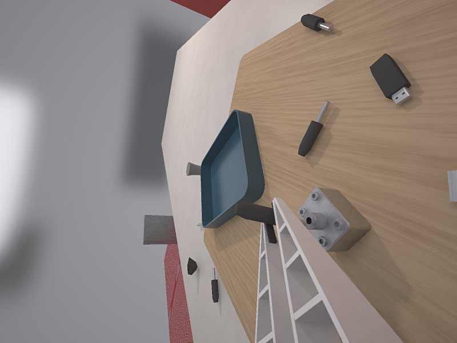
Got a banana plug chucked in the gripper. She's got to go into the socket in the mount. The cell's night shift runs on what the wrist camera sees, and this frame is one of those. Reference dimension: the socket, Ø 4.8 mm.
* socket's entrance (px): (308, 220)
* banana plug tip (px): (305, 223)
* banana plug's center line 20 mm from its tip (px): (277, 217)
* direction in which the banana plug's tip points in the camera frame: [0.95, 0.24, 0.20]
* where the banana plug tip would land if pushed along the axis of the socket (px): (308, 223)

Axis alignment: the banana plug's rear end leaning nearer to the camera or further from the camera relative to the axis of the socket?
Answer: further

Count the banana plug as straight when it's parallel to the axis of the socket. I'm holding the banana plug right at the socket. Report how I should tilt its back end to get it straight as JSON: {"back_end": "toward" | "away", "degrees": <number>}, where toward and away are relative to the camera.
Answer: {"back_end": "toward", "degrees": 10}

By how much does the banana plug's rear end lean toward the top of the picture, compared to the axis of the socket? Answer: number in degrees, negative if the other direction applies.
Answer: +9

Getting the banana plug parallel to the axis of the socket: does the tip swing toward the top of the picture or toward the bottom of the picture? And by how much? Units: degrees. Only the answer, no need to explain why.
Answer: 9° up

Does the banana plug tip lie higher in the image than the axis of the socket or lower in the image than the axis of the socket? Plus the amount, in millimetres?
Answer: 1.9 mm lower
